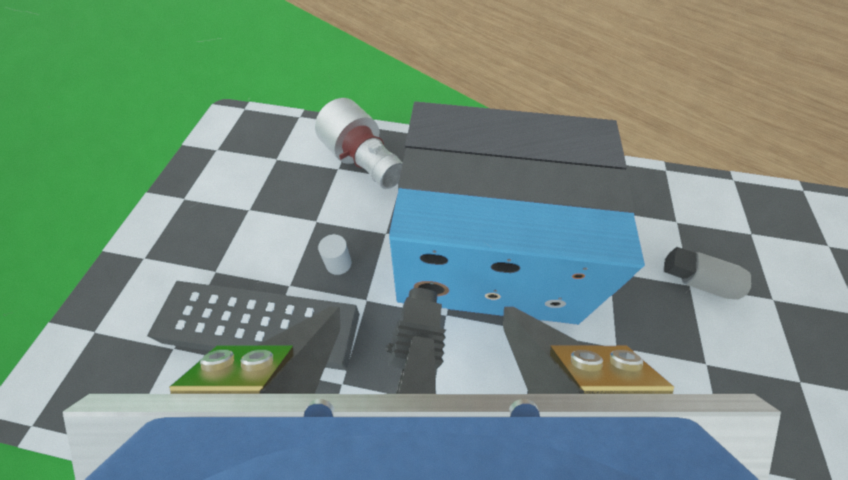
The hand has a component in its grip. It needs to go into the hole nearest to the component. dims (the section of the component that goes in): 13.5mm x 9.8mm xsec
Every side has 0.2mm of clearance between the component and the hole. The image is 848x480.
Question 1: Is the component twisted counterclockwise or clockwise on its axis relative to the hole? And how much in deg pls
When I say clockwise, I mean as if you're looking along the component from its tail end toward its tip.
11.0 degrees clockwise

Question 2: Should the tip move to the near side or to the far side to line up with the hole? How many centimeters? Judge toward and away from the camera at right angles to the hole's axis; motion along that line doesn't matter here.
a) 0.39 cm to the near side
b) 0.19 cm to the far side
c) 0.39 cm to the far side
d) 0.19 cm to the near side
c

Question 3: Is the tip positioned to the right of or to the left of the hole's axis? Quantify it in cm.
0.30 cm left

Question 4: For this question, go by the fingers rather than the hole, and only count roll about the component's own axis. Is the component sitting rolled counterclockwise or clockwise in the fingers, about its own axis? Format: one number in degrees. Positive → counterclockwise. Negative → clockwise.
-4.2

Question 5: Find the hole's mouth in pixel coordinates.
(433, 259)

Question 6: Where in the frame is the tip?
(423, 292)

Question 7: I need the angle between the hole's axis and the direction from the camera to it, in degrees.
61.2

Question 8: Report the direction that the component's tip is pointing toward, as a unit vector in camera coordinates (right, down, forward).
[0.12, -0.84, 0.53]

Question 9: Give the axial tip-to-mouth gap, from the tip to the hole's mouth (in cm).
2.03

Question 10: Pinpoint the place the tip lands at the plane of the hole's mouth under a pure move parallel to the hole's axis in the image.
(428, 254)

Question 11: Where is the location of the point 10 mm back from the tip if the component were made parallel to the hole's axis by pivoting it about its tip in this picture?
(420, 313)

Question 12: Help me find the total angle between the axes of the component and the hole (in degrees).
0.0
